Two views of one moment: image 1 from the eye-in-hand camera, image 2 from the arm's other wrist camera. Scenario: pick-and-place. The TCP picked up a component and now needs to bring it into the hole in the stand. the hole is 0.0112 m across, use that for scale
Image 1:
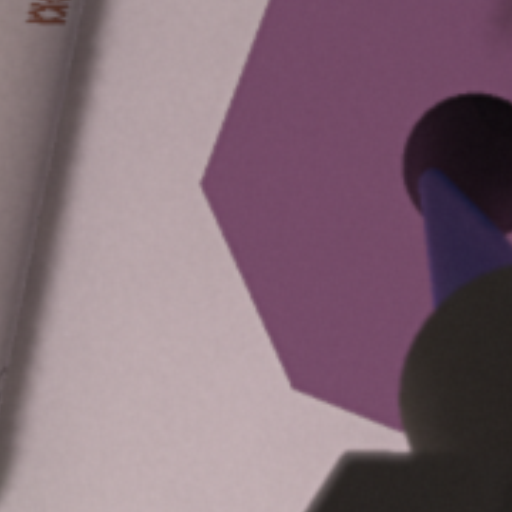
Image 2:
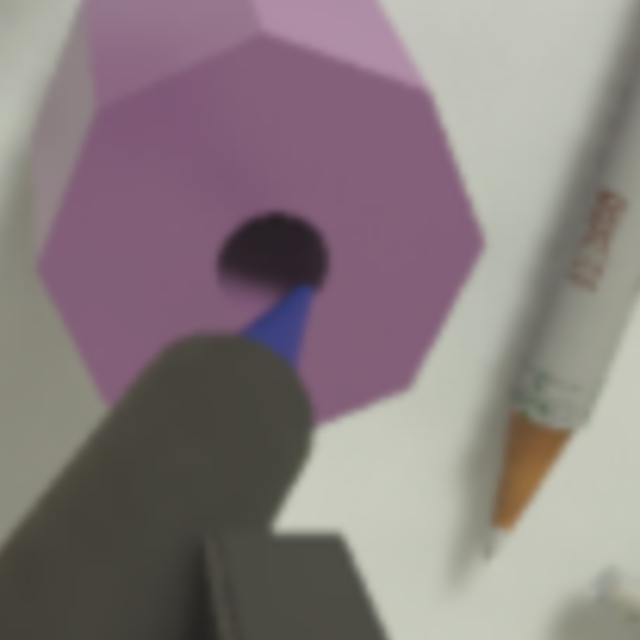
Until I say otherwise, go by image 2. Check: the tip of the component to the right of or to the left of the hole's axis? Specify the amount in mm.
right, 2.0 mm
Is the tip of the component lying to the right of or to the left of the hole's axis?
right
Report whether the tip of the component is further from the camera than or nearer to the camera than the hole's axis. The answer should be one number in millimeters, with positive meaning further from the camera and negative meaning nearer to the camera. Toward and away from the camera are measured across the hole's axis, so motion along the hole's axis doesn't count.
1.0
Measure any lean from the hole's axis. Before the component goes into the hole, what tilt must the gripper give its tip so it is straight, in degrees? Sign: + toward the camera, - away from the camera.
+12.9°
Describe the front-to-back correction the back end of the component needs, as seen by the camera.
Leaning away from the camera
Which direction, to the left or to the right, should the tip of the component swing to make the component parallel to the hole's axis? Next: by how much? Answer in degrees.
left, 15.5 degrees
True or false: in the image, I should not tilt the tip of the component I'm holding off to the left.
False
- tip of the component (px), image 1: (432, 182)
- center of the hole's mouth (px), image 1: (476, 166)
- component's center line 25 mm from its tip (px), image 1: (498, 320)
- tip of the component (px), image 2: (303, 294)
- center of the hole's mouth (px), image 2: (272, 265)
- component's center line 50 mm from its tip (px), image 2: (172, 497)
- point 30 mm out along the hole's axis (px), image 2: (314, 410)
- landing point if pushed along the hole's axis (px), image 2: (294, 267)
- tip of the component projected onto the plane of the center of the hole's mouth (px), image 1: (446, 162)
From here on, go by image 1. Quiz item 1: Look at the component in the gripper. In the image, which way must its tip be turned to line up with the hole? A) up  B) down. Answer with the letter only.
B
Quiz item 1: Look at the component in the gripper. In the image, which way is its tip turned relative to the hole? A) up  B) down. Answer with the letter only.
A
